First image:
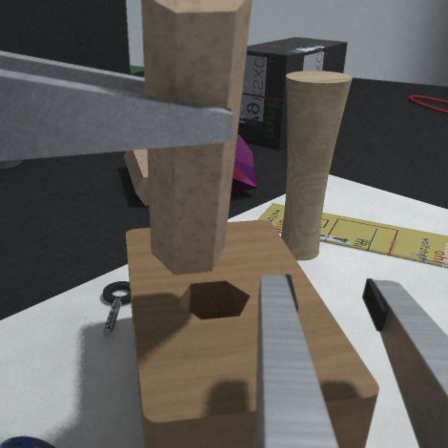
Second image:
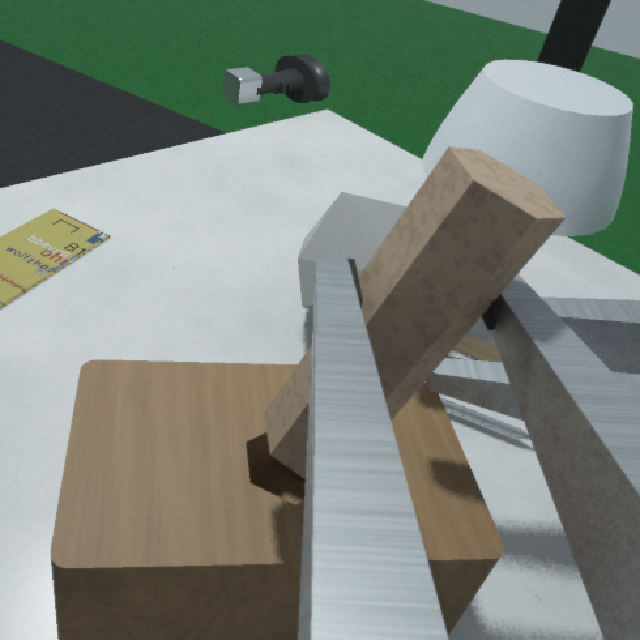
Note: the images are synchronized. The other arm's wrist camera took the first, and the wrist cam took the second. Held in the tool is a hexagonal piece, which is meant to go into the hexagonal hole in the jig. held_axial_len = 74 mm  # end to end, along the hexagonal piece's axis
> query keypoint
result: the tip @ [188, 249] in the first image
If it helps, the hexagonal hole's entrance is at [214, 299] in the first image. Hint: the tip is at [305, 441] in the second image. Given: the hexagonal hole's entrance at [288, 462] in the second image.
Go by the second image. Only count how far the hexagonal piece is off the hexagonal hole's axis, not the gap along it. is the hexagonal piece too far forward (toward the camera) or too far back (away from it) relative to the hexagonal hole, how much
too far forward, 8 mm

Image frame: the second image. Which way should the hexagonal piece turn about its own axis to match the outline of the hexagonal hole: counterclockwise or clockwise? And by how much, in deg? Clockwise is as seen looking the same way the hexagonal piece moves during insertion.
Clockwise, 0.3°

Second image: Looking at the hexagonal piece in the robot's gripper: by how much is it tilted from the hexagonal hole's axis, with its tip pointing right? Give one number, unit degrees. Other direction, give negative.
-16.3

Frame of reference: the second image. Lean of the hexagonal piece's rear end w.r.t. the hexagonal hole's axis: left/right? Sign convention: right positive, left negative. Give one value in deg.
16.3

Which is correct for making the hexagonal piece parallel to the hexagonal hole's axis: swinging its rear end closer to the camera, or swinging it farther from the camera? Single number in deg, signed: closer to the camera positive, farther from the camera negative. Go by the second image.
5.9

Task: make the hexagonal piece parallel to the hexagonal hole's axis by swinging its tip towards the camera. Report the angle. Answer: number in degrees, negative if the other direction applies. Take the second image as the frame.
-5.9

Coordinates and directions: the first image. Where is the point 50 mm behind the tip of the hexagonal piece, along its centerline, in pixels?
[193, 100]

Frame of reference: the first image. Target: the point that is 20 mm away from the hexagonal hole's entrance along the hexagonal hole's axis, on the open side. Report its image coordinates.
[215, 244]

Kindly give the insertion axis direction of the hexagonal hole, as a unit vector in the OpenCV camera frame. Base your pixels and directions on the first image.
[0.00, 0.86, 0.51]

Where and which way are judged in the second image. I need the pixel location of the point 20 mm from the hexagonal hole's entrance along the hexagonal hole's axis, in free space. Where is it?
[302, 410]

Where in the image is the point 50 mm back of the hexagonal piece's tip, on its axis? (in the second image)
[428, 283]

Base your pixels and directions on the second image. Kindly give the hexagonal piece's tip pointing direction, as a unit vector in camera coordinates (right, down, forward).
[-0.42, 0.75, 0.51]

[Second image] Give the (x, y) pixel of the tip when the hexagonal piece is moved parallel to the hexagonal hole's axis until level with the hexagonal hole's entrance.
[291, 490]

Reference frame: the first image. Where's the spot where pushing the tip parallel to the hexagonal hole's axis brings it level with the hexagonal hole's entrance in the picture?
[188, 300]
